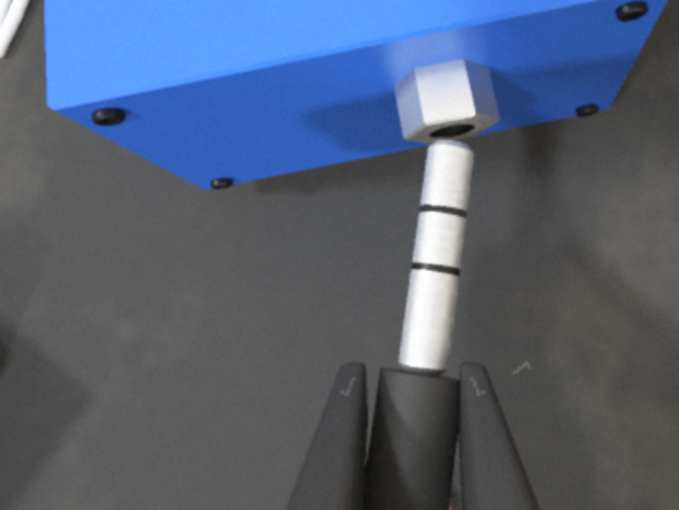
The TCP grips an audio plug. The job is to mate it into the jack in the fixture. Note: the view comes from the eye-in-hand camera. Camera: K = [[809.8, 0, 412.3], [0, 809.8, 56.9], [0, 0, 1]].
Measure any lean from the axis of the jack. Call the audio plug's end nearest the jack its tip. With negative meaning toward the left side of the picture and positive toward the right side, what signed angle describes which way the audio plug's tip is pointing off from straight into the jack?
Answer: +19°
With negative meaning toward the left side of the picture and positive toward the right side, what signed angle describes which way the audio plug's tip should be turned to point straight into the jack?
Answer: -19°
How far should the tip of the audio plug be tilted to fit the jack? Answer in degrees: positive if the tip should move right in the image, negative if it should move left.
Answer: -19°
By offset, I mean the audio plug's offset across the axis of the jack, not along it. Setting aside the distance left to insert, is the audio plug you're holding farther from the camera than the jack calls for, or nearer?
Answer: Nearer
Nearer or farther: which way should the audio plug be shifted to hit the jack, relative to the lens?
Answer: Farther
